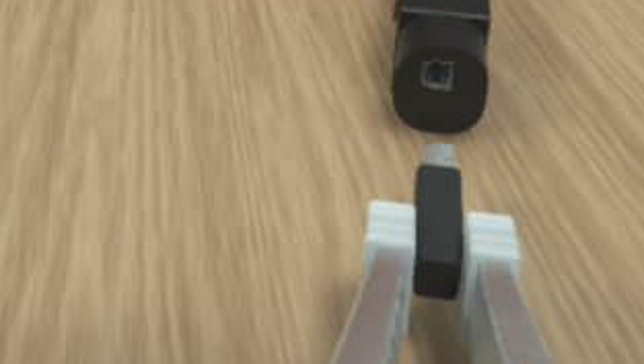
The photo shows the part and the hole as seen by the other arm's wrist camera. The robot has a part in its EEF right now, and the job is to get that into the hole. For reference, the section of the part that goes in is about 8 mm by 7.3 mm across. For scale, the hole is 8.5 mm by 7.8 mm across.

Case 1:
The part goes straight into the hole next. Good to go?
Yes. It's lined up and straight, so guide it straight in.
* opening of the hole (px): (437, 74)
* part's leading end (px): (437, 155)
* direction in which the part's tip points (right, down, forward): [0.12, -0.37, 0.92]
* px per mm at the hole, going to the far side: 3.0
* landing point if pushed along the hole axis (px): (437, 74)
